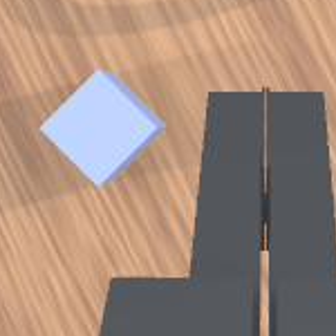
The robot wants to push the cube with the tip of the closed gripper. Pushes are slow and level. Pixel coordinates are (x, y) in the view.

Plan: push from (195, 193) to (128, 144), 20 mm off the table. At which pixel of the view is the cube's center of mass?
(106, 127)

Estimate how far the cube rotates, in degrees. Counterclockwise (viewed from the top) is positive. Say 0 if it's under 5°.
0
